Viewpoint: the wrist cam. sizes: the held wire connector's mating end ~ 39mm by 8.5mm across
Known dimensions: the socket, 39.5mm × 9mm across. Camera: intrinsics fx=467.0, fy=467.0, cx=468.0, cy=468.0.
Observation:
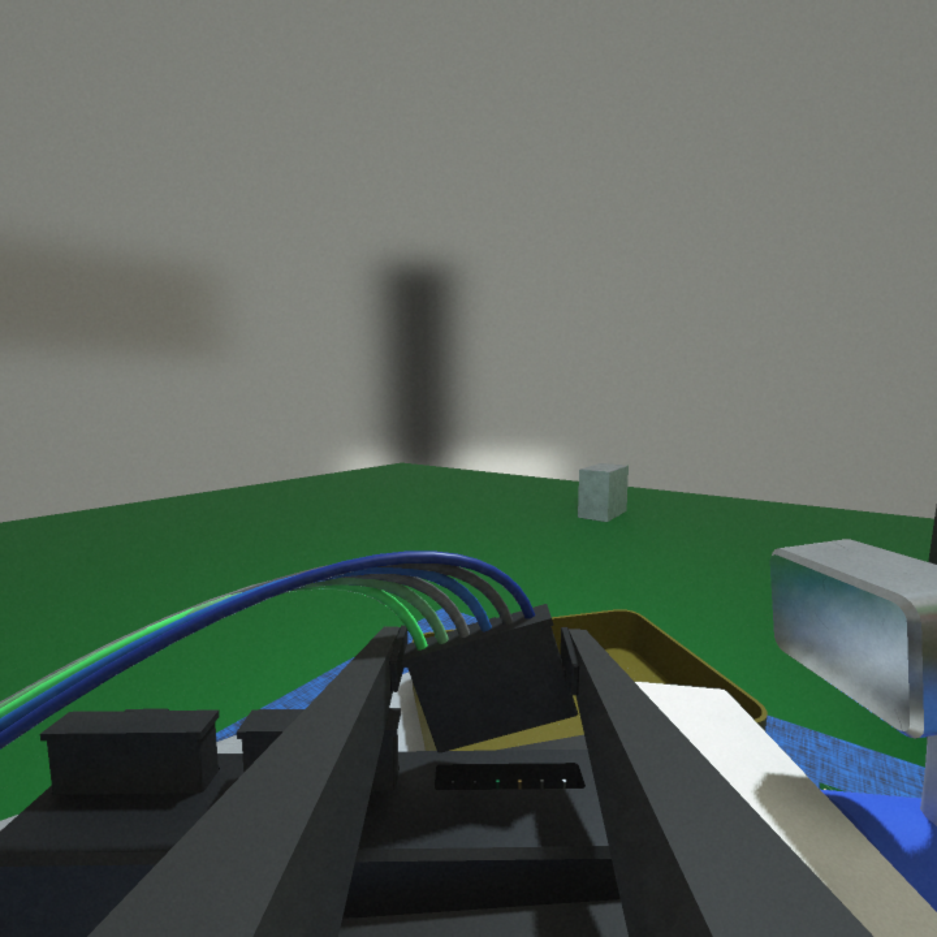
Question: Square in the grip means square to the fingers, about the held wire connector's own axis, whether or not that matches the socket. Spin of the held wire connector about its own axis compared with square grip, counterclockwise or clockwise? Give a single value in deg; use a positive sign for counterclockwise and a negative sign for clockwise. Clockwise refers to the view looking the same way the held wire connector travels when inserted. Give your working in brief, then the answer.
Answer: Across its leading end, its midline runs from (438, 743) to (575, 705)
Square in the fingers, that would run from (438, 743) to (576, 706)
So it's rolled about 0°
Final answer: 0

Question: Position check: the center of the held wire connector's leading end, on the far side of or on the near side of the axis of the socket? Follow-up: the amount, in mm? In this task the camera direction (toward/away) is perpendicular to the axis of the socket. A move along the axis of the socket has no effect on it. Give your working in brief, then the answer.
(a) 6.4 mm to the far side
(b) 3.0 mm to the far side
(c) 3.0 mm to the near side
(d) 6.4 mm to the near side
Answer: Leading end at (506, 724), socket at (508, 776)
Gap along the axis ≈ 12.6 mm
Pushed straight in, it lands at (506, 767)
Its miss has a component of 8.4 px to the far side
Scale that way ≈ 2.77 px/mm
Offset = 8.4 / 2.77 = 3.0 mm
Final answer: b

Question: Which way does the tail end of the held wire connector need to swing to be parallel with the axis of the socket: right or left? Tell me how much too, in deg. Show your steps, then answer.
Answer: Leading end at (506, 724)
20 mm back along its center line: (484, 658)
If it were straight, that would be at (506, 655)
The difference has a component of 22.2 px left
At about 3.75 px/mm, that's 22.2 / 3.75 = 5.9 mm
Its tail end leans asin(5.9 / 20) = 17° that way, so its leading end points right
Final answer: Right, 17°

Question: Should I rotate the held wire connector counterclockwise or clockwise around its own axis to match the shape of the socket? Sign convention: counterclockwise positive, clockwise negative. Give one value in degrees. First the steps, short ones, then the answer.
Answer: Across its leading end, its midline runs from (438, 743) to (575, 705)
Matched to the socket, that would run from (438, 745) to (575, 704)
So it's rolled about 2° clockwise
Final answer: 2
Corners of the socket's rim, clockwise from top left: (436, 764), (578, 762), (586, 788), (434, 790)
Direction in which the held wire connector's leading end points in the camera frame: [0.30, 0.95, 0.11]
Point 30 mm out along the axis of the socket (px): (509, 670)
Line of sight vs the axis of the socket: 50°
